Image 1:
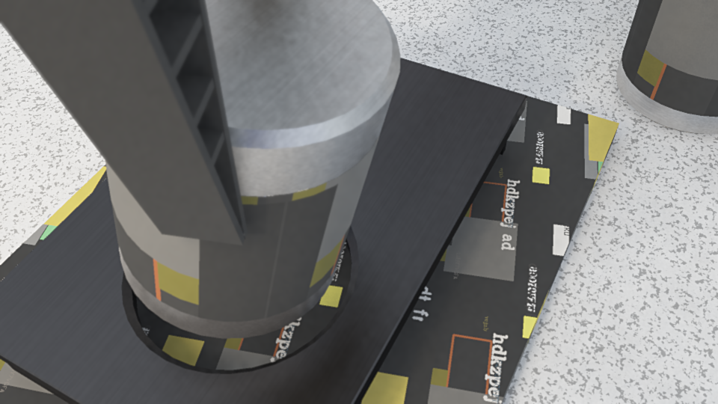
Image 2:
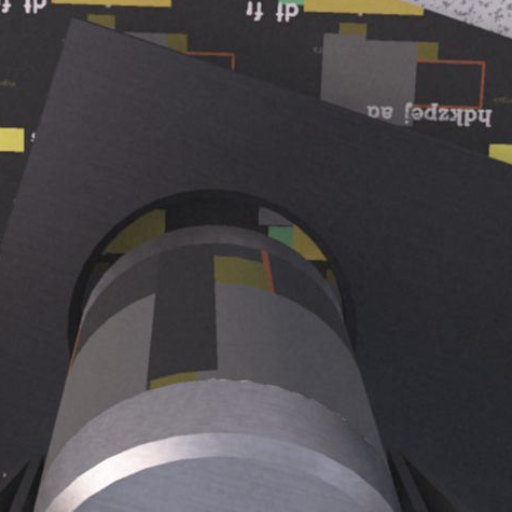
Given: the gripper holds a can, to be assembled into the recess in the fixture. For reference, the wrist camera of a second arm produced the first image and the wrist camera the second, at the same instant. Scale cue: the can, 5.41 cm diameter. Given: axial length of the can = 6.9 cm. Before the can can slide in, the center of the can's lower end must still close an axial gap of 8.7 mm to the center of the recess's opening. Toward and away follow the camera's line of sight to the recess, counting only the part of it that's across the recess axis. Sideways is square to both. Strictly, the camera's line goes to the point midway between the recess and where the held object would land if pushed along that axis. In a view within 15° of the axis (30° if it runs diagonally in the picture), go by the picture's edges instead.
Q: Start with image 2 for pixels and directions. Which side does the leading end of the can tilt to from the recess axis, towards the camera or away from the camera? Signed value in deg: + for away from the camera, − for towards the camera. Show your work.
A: If it were straight, the can would be seen about 17° from end-on
It's seen about 31° from end-on
Its tail end leans 31 - 17 = 14° away from the camera, so its leading end points towards the camera
Final answer: -14
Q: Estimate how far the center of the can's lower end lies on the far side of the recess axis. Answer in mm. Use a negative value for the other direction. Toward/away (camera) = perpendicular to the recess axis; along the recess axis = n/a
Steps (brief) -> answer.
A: Image 2: leading end at (212, 342), recess at (212, 332)
Image 1: leading end at (232, 244), recess at (241, 263)
Let g be the gap along the axis, d the offset away from image 2's camera, and s the offset to the right in image 2
s ≈ 0.0 mm
In image 2 it looks 1.9 mm out along the axis: 0.27 g + 0.96 d = 1.9
In image 1 it looks 5.3 mm out along the axis: 0.6 g - 0.4 d + 0.7 s = 5.3
Solving: g = 8.5 mm, d = -0.4 mm
Final answer: -0.4
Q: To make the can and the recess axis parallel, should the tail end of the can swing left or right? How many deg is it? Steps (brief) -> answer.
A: Leading end at (212, 342)
30 mm back along its center line: (214, 430)
If it were straight, that would be at (213, 392)
The difference has a component of 0.7 px right
At about 5.77 px/mm, that's 0.7 / 5.77 = 0.1 mm
Its tail end leans asin(0.1 / 30) = 0° that way
Final answer: 0°
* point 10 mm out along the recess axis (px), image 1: (233, 241)
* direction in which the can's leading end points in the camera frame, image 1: [-0.20, 0.60, 0.78]
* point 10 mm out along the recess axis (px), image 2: (212, 346)
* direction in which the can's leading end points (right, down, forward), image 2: [0.00, -0.37, 0.93]
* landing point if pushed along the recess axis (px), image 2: (211, 330)
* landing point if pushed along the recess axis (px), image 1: (239, 263)
